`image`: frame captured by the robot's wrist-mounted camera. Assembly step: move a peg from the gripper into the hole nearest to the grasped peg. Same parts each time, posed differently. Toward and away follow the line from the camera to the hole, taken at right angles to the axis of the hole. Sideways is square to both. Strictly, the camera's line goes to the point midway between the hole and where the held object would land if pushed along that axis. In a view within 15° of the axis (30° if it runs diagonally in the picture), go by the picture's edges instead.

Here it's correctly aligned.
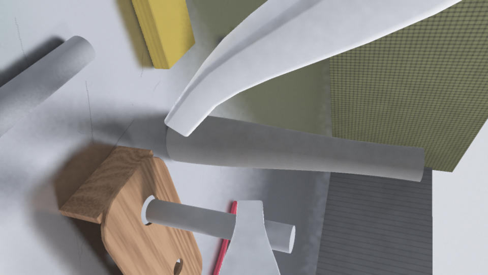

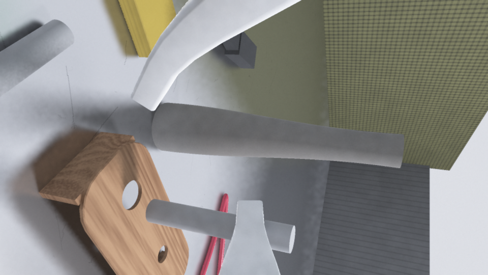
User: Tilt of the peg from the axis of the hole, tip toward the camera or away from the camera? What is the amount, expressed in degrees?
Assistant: 0°
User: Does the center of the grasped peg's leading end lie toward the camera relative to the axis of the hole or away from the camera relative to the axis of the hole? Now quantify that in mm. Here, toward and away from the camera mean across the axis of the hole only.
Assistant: away, 2.9 mm
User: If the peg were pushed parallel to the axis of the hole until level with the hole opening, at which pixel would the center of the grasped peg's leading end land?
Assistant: x=133, y=206
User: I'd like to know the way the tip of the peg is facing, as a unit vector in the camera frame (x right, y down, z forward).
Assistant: [-0.94, -0.10, 0.34]

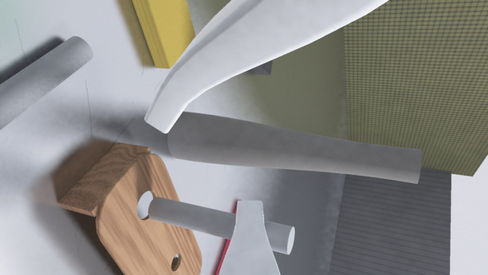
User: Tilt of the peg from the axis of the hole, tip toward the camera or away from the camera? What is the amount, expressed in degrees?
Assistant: 0°
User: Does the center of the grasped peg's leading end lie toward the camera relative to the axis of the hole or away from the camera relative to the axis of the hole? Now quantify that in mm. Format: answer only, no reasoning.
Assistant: toward, 0.5 mm
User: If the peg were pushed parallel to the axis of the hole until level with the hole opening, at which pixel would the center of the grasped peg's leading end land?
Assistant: x=146, y=205
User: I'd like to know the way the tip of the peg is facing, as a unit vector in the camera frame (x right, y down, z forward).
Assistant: [-0.92, -0.11, 0.38]

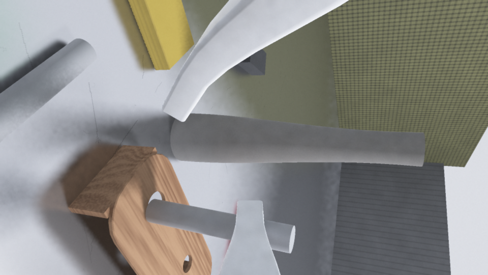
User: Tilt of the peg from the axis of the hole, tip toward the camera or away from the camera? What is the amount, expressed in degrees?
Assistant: toward, 2°
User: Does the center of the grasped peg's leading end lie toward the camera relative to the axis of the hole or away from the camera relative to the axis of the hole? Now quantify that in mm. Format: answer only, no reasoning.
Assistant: toward, 3.4 mm
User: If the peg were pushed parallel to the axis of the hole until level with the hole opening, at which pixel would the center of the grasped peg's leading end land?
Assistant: x=151, y=210
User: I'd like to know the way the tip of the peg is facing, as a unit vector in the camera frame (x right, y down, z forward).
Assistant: [-0.94, -0.10, 0.34]

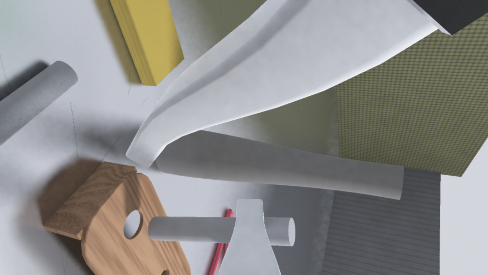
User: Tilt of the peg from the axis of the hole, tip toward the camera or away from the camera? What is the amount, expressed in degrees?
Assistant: away, 5°
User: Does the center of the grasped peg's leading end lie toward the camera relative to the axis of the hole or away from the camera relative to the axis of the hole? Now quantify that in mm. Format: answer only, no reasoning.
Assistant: away, 0.2 mm
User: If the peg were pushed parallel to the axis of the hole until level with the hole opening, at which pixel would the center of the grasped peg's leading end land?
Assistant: x=134, y=223
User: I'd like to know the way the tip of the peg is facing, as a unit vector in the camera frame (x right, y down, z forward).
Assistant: [-0.92, 0.08, 0.38]

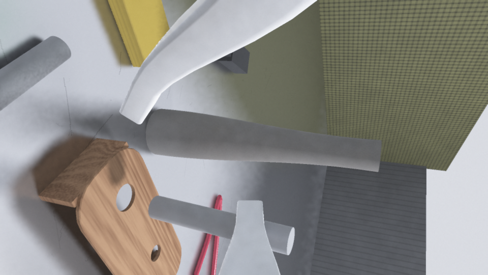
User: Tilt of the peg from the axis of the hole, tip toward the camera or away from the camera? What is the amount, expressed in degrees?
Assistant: away, 3°
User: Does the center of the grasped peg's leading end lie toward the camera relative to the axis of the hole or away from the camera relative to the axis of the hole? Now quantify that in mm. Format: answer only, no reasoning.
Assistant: toward, 3.1 mm
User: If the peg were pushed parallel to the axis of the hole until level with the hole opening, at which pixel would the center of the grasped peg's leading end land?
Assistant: x=120, y=199
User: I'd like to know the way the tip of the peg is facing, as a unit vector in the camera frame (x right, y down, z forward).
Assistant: [-0.91, -0.12, 0.39]
